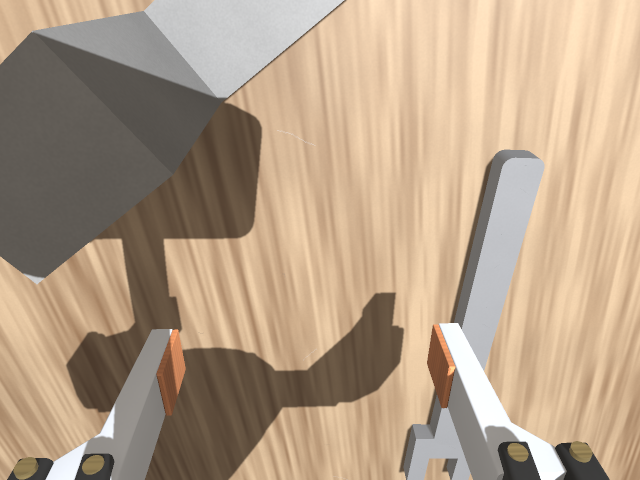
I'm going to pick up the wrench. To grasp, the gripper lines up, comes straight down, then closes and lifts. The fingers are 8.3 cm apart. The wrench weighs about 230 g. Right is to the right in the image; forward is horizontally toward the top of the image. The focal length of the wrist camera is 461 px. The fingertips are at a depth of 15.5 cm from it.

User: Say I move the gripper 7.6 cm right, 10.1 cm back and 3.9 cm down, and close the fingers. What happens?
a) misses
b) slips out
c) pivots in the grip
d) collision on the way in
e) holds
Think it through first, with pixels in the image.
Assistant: Open fingertips: (374, 441) and (532, 436)
Their height above the table: 0.6 cm
Way in: clear.
The fingers overlap it by 0.3 cm from their tips.
Width at the pads: 3.3 cm
Once gripped, the pads press on it head-on.
Weight: about 230 g
Center of mass: (465, 362), 5.3 cm horizontally from the middle of where it's gripped
The pads can hold that.
Answer: e
